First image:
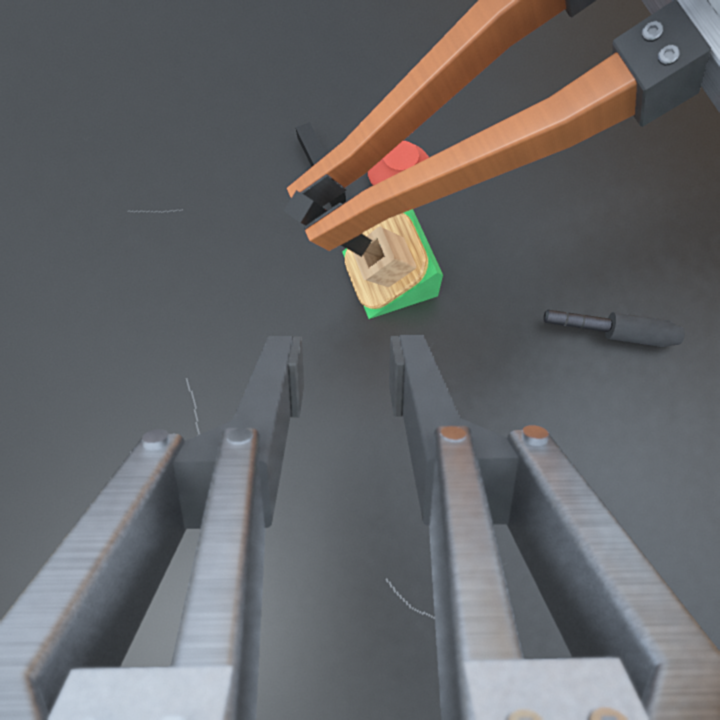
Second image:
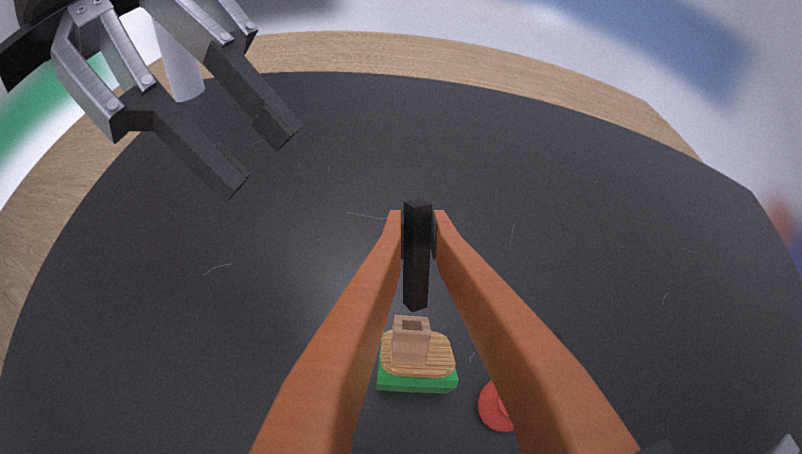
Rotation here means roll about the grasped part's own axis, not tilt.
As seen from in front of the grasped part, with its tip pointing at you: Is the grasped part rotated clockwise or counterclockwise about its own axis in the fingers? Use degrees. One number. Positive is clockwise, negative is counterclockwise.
+28

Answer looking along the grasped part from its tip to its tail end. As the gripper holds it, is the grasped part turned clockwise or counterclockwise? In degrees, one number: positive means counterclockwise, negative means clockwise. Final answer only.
-28

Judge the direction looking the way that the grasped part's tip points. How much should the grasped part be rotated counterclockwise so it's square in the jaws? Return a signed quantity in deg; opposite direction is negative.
-28
